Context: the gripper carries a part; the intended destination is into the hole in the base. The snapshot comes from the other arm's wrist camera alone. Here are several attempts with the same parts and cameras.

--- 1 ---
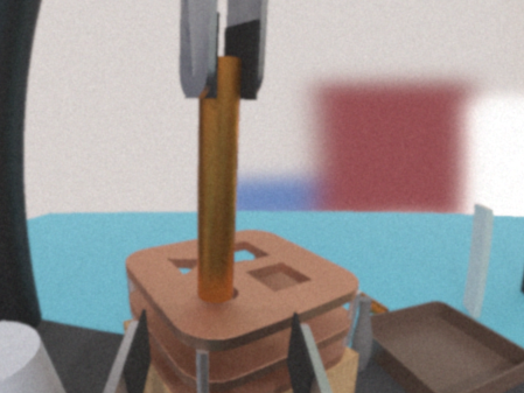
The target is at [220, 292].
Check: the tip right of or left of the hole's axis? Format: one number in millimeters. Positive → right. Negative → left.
-2.2
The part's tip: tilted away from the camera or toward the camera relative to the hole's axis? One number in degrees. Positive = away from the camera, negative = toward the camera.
0
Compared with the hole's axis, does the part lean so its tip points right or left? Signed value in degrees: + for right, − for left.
0
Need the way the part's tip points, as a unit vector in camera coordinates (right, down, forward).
[-0.03, 0.94, 0.34]

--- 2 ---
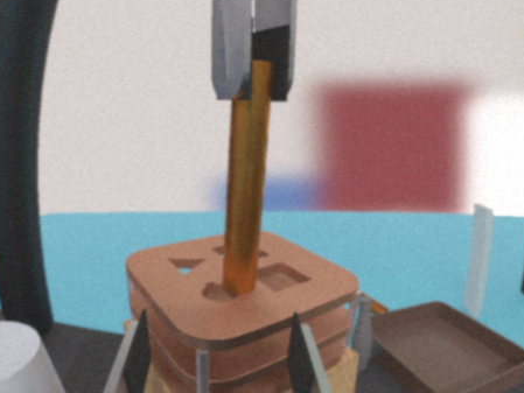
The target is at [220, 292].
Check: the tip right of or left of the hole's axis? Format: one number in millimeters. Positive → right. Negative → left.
8.5
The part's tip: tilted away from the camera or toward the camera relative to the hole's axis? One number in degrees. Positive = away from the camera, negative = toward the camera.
3
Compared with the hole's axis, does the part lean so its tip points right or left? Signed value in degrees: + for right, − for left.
-1
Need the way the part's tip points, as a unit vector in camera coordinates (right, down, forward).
[-0.05, 0.92, 0.38]

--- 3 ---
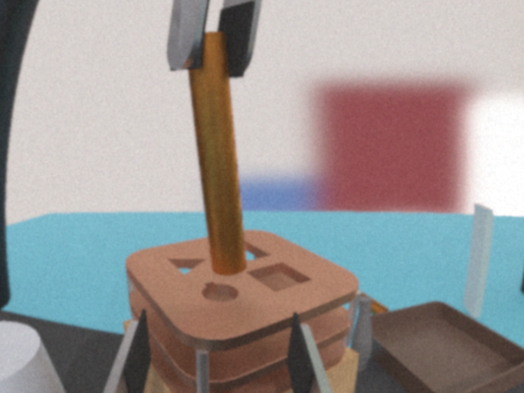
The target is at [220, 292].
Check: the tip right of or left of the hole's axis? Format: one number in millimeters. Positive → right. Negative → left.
3.9
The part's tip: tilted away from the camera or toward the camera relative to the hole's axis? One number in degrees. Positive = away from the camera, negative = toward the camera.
2
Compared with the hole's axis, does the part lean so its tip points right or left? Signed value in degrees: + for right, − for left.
7
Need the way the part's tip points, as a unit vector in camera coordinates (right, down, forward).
[0.09, 0.92, 0.37]

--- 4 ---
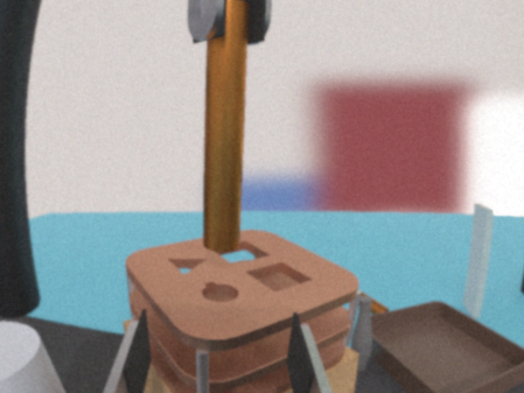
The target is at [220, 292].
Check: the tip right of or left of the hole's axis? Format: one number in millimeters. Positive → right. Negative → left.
0.0
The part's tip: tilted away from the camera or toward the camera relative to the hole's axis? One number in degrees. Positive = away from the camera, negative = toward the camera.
0
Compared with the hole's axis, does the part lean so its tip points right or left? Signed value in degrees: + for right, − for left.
0
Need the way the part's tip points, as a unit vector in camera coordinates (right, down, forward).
[-0.03, 0.94, 0.34]

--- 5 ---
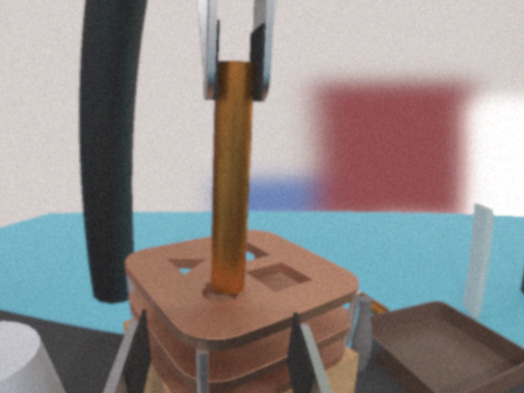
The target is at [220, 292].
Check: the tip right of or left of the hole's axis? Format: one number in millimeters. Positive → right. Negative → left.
3.4
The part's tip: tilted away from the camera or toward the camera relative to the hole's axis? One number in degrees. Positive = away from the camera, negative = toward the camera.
0
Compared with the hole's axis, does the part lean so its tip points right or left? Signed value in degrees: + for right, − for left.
0
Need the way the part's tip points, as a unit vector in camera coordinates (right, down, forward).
[-0.03, 0.94, 0.34]

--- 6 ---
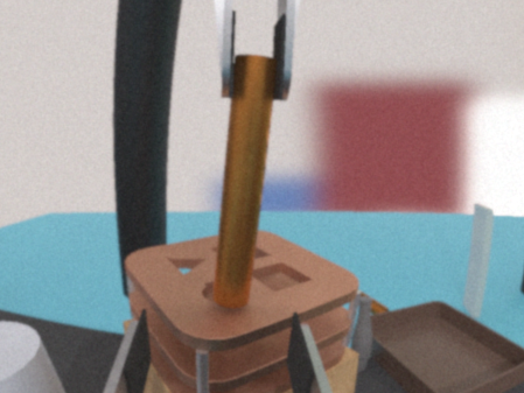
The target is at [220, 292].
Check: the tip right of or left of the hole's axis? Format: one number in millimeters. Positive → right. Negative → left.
4.8
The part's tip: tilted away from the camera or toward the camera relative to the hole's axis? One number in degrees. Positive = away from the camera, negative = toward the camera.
-1
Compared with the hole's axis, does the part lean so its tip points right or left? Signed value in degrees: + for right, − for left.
-4
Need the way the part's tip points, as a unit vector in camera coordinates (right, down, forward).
[-0.10, 0.94, 0.33]

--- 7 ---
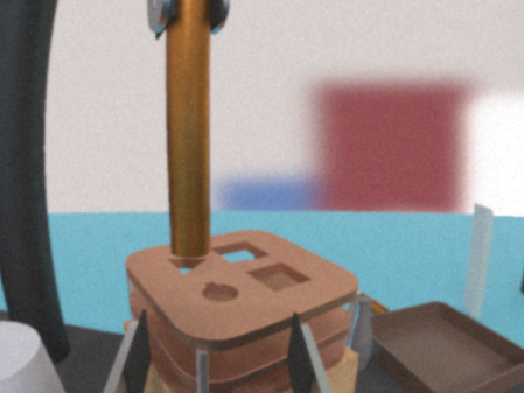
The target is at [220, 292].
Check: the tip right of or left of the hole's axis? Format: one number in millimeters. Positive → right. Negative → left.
-12.6
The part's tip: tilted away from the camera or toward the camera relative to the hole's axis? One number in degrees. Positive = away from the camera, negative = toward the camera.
1
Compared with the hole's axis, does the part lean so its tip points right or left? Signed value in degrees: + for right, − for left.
1
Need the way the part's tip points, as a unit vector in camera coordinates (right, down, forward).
[-0.01, 0.94, 0.35]

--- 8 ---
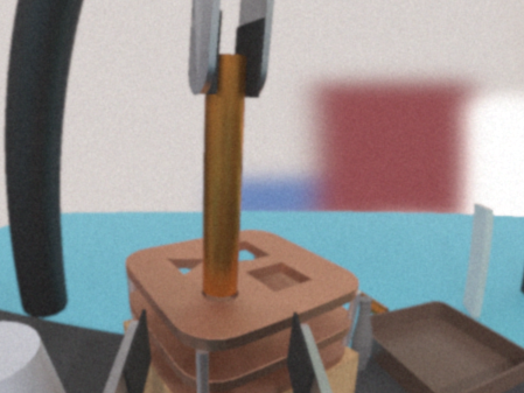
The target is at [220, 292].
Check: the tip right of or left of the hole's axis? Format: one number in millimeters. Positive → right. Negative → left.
-0.1
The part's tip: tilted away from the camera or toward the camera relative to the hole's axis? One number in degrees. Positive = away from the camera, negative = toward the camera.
0
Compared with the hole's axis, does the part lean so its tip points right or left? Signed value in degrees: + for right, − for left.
0
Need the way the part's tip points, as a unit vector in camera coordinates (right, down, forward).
[-0.03, 0.94, 0.34]
